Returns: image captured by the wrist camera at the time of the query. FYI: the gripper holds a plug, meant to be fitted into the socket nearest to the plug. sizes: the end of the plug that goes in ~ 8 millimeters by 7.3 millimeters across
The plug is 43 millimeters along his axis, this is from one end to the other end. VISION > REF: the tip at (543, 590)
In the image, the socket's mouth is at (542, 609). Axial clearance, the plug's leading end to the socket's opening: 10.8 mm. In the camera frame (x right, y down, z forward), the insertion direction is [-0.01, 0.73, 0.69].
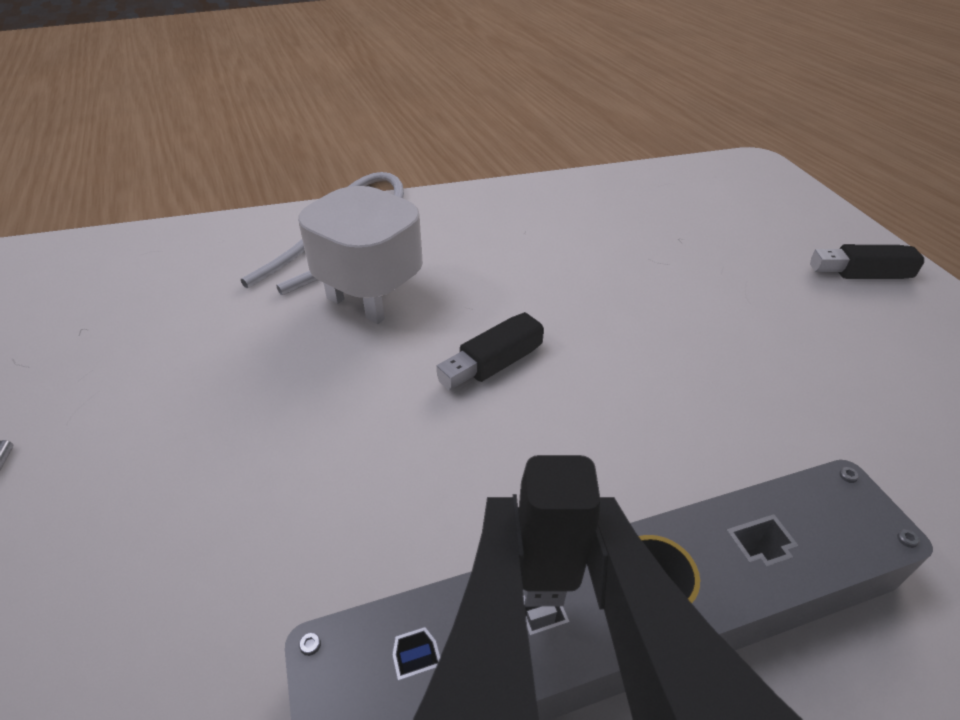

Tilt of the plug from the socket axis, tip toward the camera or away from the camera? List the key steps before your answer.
If it were straight, the plug would be seen about 26° from end-on
It's seen about 24° from end-on
Its back end leans 26 - 24 = 2° toward the camera, so its tip points away from the camera
Answer: Away
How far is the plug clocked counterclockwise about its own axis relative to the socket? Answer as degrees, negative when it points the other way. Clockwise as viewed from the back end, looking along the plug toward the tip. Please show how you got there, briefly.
Across its tip, its midline runs from (524, 590) to (561, 590)
Matched to the socket, that would run from (526, 596) to (560, 584)
So it's rolled about 18° clockwise
Answer: -18
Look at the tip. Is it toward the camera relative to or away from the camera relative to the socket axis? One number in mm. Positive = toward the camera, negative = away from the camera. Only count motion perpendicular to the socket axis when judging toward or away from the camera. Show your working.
Tip at (543, 590), socket at (542, 609)
Gap along the axis ≈ 10.8 mm
Pushed straight in, it lands at (539, 612)
Its miss has a component of 3.0 px toward the camera
Scale that way ≈ 4.24 px/mm
Offset = 3.0 / 4.24 = 0.7 mm
Answer: 0.7
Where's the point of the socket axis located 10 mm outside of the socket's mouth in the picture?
(545, 589)
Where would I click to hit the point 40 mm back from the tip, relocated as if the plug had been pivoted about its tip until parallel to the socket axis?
(561, 481)
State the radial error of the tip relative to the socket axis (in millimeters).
0.9 mm
